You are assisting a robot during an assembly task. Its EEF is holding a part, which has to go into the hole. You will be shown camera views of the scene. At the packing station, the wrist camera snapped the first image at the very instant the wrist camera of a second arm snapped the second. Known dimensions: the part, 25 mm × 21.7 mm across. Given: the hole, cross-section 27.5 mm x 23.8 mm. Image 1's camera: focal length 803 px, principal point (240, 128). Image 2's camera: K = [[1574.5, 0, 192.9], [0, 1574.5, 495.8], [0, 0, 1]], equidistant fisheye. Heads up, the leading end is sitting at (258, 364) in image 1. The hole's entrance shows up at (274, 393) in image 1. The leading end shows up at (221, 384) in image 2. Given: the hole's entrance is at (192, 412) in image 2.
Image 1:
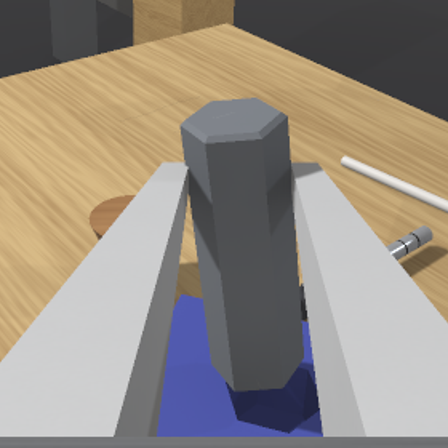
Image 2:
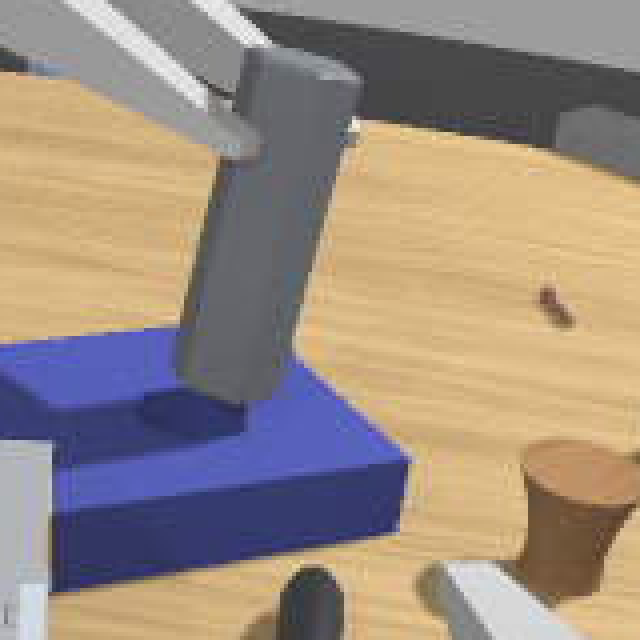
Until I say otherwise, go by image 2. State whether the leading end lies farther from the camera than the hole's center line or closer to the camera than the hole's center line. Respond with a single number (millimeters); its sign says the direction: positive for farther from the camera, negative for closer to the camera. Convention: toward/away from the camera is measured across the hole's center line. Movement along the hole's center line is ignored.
1.1
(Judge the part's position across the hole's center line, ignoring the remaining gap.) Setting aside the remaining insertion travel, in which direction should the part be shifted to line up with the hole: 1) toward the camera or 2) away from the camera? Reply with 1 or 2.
1
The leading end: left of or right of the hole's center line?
right
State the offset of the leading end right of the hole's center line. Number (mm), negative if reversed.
5.6
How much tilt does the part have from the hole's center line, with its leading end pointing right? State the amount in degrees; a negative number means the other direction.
-7
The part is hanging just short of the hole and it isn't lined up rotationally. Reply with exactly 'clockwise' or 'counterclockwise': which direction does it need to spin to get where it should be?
clockwise
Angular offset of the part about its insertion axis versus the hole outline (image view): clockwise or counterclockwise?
counterclockwise
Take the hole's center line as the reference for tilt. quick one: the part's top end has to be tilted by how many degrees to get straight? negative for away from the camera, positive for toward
+4°
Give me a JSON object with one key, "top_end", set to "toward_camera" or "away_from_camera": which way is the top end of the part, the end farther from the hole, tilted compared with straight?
{"top_end": "away_from_camera"}
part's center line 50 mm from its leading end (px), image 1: (242, 204)
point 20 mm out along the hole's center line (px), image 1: (279, 336)
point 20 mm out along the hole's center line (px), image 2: (202, 330)
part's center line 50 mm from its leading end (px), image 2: (277, 167)
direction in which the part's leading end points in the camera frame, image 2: [-0.22, 0.87, 0.43]
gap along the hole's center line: 7.3 mm
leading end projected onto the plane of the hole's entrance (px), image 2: (218, 413)
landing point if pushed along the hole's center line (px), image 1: (256, 384)
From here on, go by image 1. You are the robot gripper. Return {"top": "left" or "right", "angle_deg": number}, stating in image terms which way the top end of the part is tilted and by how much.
{"top": "left", "angle_deg": 8}
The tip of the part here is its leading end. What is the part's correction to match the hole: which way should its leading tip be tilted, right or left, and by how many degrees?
Left, 8 degrees
